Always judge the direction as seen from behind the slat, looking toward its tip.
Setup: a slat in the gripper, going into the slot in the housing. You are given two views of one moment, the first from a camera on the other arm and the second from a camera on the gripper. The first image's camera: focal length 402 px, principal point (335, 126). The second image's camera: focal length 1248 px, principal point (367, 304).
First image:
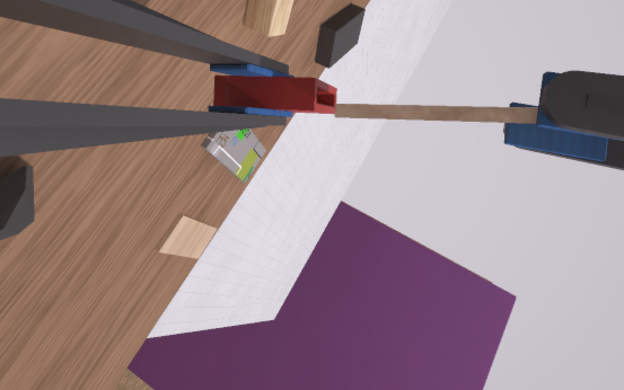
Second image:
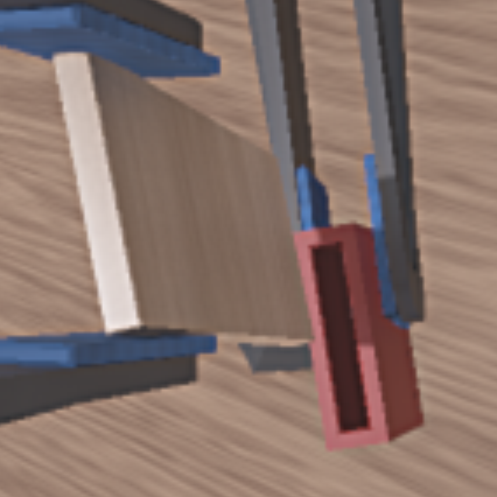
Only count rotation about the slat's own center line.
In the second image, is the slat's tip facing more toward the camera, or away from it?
Away
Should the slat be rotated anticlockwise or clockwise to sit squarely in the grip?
Clockwise
